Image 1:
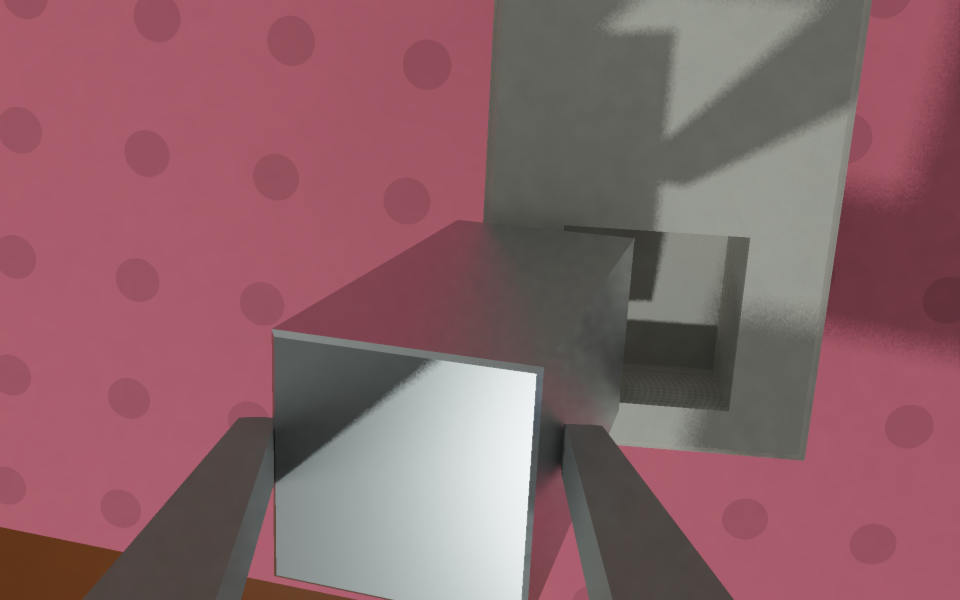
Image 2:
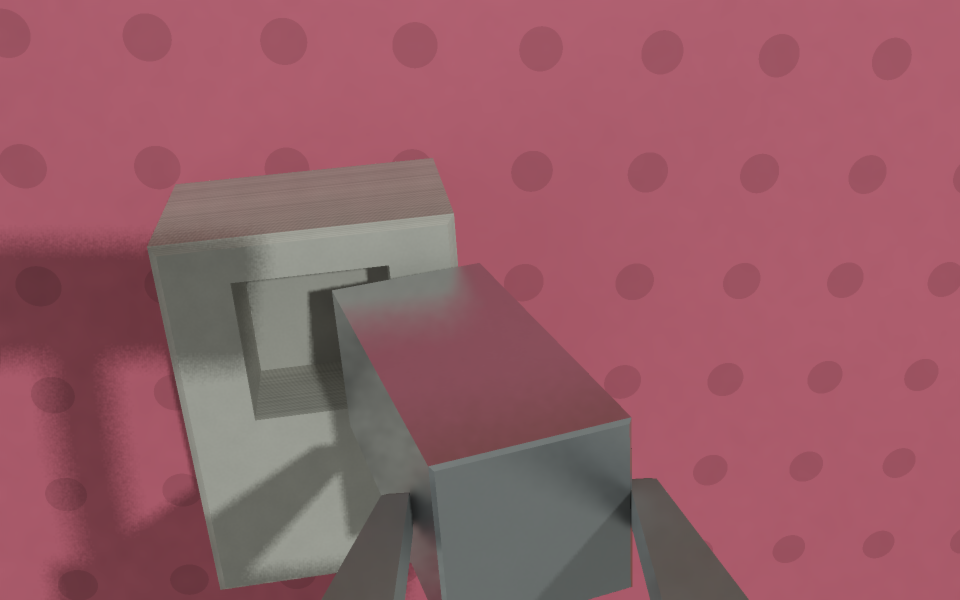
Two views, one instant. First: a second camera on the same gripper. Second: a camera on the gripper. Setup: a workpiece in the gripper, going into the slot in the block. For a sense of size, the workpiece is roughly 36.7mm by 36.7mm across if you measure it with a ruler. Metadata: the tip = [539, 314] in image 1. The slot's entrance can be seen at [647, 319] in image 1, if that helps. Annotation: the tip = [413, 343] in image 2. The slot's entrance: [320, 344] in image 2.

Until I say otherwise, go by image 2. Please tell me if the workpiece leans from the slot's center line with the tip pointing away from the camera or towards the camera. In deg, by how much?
away, 1°
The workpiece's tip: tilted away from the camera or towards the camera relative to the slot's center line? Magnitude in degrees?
away, 1°
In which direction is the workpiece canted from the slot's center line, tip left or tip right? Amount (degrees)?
left, 11°
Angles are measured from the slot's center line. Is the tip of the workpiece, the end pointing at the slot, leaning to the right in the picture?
No
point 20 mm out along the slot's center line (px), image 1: [654, 349]
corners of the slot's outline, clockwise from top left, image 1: [563, 225], [750, 237], [728, 411], [551, 397]
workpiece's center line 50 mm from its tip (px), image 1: [469, 396]
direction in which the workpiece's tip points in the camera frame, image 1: [0.28, -0.25, 0.93]
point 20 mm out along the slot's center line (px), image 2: [320, 382]
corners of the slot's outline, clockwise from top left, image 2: [230, 283], [389, 265], [403, 401], [255, 420]
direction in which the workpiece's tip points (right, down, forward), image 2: [-0.32, -0.36, 0.88]
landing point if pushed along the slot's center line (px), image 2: [411, 336]
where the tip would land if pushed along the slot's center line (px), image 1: [539, 308]
